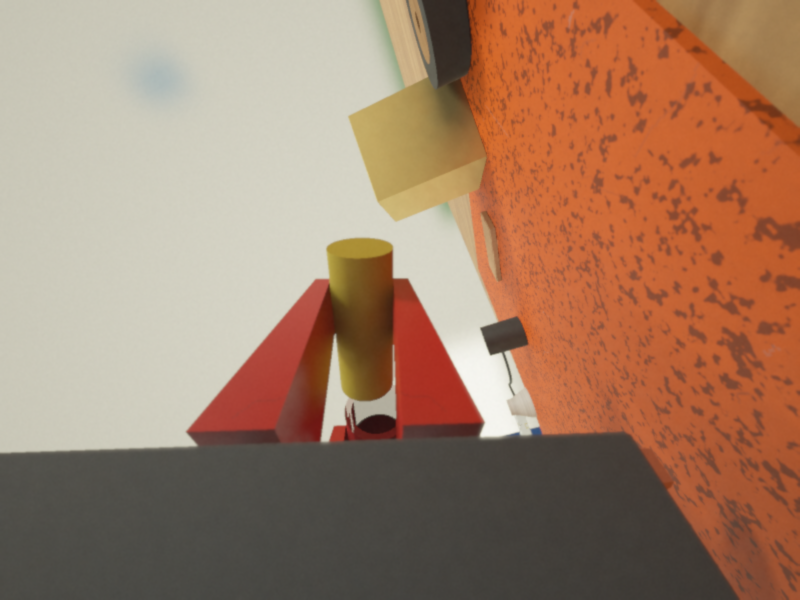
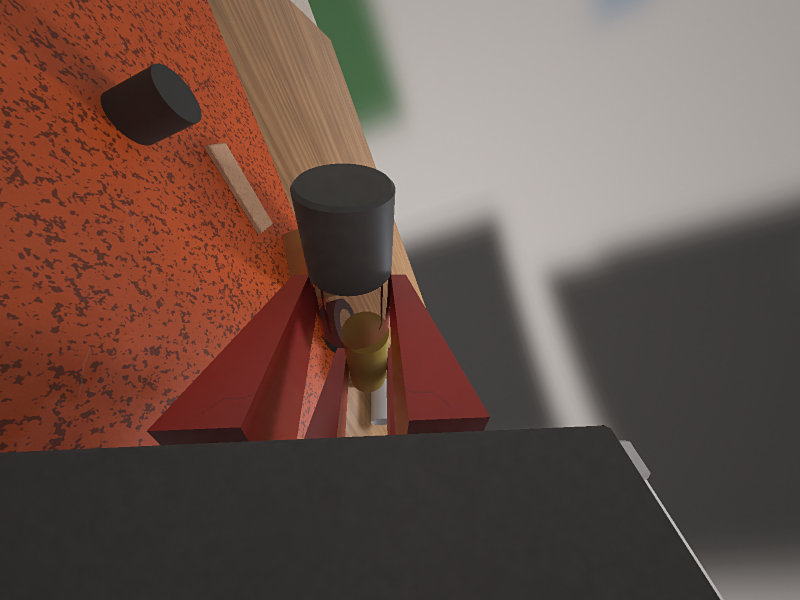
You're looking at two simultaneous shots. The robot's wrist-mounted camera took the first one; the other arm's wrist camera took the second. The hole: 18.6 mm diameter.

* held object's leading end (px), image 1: (367, 381)
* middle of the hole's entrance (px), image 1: (377, 408)
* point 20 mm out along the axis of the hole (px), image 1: (375, 373)
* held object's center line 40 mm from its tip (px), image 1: (361, 274)
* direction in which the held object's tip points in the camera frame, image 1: [-0.01, 0.88, 0.47]
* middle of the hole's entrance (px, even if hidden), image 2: (354, 320)
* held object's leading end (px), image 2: (365, 331)
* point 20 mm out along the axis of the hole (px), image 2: (357, 354)
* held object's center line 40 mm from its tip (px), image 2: (367, 369)
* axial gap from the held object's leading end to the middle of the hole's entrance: 11 mm
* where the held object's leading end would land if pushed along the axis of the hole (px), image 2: (364, 312)
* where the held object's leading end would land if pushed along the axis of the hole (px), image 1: (368, 399)
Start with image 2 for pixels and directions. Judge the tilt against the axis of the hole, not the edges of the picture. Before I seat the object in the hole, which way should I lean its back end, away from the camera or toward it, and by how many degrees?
Toward the camera, by 11 degrees.
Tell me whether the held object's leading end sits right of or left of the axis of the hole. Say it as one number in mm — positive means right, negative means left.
4
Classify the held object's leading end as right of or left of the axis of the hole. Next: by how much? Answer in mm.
right, 4 mm
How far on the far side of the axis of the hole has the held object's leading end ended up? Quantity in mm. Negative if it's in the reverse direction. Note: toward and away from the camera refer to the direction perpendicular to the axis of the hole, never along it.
3
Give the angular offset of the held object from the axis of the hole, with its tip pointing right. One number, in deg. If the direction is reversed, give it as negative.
-1
